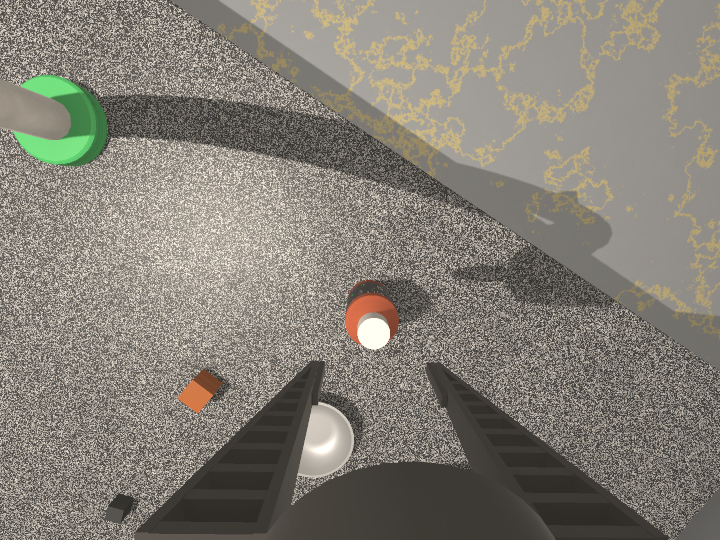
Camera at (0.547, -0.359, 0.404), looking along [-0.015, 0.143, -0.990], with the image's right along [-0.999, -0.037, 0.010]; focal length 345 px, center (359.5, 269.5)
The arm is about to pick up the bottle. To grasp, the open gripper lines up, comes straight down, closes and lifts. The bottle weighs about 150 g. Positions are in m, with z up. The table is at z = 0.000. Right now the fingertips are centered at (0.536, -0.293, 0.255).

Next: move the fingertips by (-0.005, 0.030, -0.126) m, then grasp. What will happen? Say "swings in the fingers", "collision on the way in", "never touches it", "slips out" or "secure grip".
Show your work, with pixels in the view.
Open fingertips: (344, 336) and (399, 337)
Their height above the table: 0.129 m
Way in: clear.
Between the pads: nothing. They close 0.009 m short of it.
Answer: never touches it
